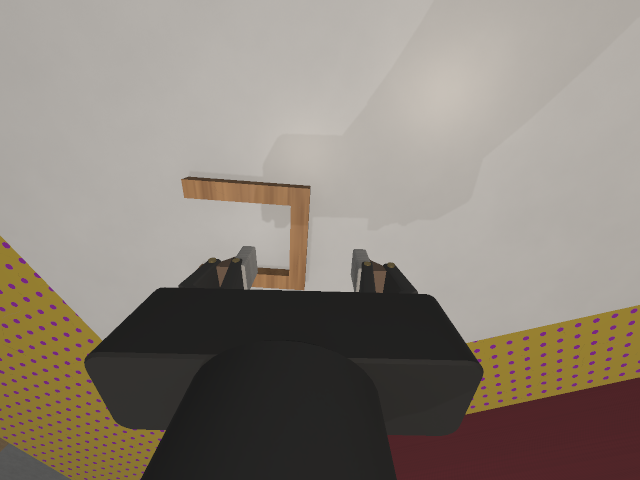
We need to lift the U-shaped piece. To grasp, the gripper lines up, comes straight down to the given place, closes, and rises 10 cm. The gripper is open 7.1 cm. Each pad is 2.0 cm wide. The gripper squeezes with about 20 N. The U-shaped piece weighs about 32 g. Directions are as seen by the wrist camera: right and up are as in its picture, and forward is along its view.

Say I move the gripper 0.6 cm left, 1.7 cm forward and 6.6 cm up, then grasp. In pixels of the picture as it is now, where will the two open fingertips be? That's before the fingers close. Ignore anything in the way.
(255, 177) and (341, 179)

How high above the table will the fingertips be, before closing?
0.9 cm

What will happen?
A finger hits the U-shaped piece on the way in.

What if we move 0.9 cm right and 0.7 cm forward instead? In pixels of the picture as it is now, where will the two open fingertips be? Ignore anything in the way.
(270, 259) and (361, 261)

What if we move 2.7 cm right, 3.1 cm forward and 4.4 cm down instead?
(296, 306) and (377, 308)
